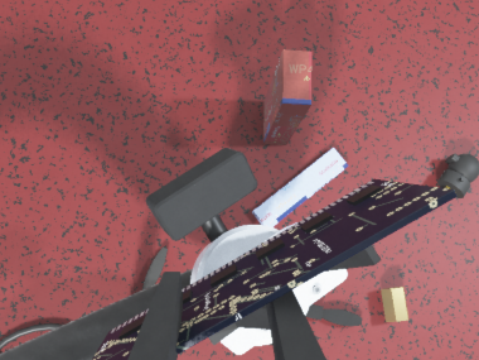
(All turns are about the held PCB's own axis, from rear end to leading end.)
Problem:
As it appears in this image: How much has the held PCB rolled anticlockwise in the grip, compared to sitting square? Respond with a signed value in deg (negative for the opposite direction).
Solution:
+29
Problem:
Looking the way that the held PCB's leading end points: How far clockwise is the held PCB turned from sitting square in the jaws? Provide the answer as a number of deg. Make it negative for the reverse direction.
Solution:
-29
